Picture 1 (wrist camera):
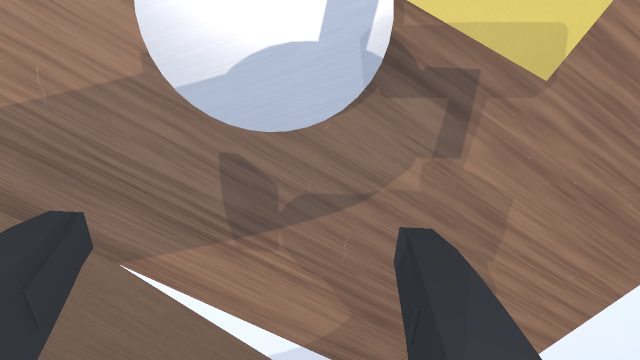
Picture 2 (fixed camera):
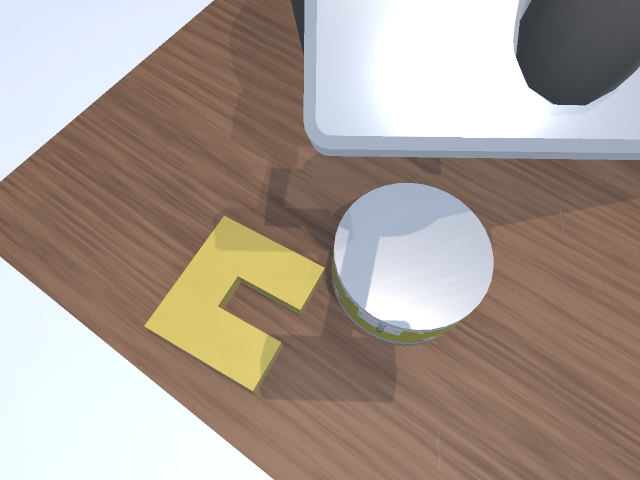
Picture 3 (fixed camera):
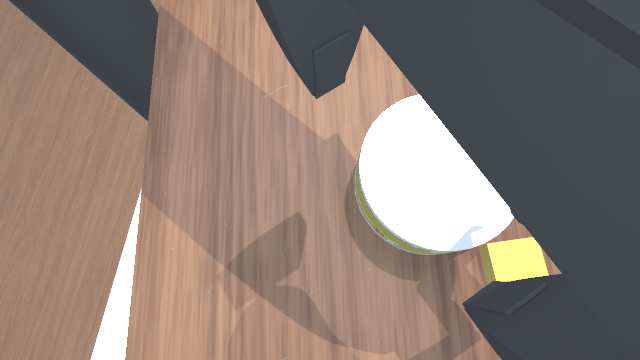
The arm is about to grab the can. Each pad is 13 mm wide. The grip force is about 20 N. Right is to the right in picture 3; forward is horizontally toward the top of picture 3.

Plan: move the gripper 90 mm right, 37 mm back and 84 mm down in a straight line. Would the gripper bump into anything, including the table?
Yes
